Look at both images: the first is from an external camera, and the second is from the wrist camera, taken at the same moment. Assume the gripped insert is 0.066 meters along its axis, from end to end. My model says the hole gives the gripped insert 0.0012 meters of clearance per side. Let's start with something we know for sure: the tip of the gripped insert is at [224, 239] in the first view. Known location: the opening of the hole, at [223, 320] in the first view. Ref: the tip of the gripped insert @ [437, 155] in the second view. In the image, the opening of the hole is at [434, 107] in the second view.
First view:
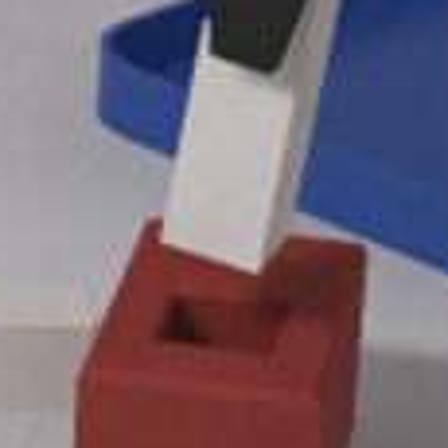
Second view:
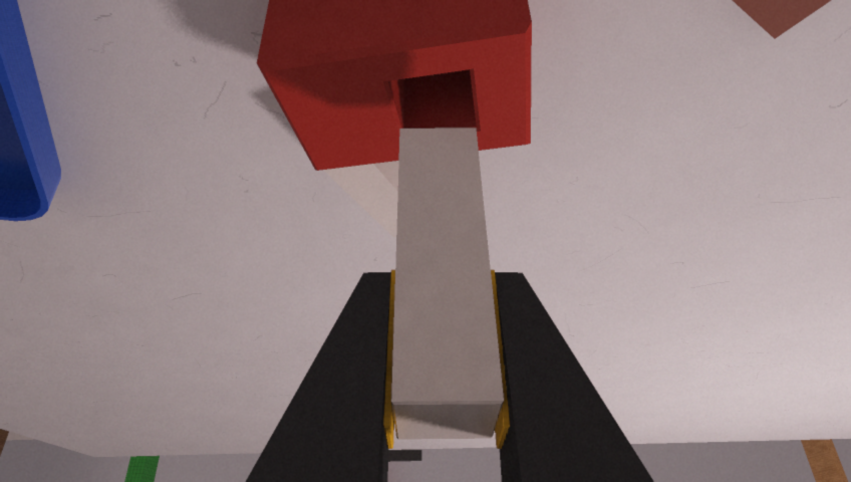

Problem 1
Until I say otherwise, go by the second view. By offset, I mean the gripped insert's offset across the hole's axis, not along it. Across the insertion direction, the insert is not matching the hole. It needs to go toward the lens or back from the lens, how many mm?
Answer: Toward the lens, 0.8 mm.
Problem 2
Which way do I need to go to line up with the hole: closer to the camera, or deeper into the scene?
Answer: Closer to the camera.
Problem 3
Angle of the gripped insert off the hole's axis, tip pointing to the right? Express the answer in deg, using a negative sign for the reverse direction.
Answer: 0
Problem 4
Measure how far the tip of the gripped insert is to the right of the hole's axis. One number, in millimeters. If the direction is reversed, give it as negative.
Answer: +0.2
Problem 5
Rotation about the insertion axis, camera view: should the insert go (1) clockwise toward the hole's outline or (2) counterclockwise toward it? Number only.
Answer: 2
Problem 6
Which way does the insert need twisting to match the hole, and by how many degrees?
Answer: Counterclockwise, 9°
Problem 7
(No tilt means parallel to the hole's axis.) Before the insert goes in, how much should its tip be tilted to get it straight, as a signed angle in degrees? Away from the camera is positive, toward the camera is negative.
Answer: -7°
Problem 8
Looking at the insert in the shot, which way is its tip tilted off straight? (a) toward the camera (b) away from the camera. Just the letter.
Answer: b
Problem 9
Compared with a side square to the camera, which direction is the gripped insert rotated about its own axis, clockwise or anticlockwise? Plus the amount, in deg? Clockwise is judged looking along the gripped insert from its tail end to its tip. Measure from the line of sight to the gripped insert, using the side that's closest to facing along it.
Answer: clockwise, 2°
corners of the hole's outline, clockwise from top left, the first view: [176, 288], [289, 302], [272, 353], [156, 338]
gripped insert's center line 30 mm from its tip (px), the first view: [257, 83]
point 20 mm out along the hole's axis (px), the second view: [437, 168]
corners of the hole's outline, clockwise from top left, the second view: [387, 83], [469, 72], [476, 129], [404, 138]
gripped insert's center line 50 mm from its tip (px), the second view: [443, 336]
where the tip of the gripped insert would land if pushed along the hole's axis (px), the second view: [435, 109]
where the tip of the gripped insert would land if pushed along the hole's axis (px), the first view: [219, 319]
